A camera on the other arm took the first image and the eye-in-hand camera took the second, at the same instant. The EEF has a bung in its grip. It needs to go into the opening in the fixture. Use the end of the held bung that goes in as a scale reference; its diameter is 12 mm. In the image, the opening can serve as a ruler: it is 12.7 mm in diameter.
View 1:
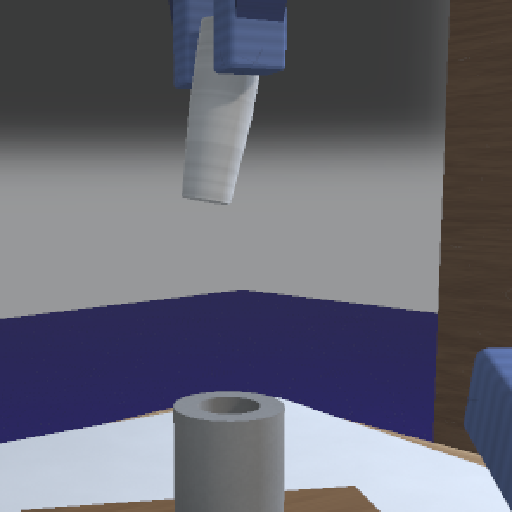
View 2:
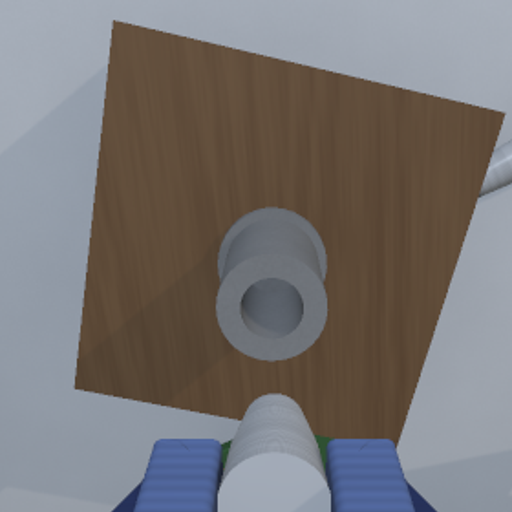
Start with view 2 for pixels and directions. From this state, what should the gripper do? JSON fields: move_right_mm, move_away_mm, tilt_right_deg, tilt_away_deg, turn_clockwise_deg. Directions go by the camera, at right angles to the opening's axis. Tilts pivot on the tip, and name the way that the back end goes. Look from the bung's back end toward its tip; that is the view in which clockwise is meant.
{"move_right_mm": -0.5, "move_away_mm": -5.0, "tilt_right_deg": 0, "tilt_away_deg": 11, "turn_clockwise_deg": 0}
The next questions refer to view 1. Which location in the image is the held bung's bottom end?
(205, 200)
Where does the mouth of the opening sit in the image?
(228, 405)
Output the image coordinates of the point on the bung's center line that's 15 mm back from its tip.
(218, 121)
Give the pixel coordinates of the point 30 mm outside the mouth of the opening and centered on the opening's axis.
(228, 254)
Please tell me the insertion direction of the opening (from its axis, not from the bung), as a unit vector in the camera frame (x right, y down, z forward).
[0.01, 0.99, 0.15]
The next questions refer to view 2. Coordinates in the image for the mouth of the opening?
(271, 309)
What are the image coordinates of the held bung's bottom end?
(274, 423)
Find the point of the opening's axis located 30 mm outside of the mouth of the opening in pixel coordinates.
(271, 366)
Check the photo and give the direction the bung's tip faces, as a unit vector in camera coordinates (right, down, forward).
[0.00, -0.26, 0.97]
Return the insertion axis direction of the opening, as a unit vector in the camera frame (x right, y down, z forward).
[0.00, -0.43, 0.90]
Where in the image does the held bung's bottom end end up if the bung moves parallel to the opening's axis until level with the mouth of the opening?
(274, 332)
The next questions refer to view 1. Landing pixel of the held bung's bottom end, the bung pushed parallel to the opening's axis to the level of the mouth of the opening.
(206, 408)
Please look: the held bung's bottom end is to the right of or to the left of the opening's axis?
Left
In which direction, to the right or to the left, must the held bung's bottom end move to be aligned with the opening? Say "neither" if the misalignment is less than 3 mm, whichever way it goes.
Right
